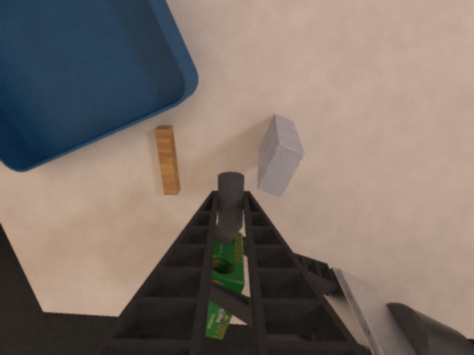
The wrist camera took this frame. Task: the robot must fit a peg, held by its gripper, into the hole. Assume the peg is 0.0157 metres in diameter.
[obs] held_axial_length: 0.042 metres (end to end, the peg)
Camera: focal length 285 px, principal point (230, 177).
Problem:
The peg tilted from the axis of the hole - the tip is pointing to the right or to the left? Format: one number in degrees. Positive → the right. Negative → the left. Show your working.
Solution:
Tip at (230, 237)
30 mm back along its center line: (230, 195)
If it were straight, that would be at (244, 197)
The difference has a component of 13.9 px to the left
At about 1.67 px/mm, that's 13.9 / 1.67 = 8.3 mm
Its back end leans asin(8.3 / 30) = 16° that way, so its tip points to the right
=> 16
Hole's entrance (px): (221, 264)
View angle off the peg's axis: 57°
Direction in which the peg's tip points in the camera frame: [-0.01, 0.94, 0.35]
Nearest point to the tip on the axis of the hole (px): (231, 237)
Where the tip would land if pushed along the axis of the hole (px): (220, 264)
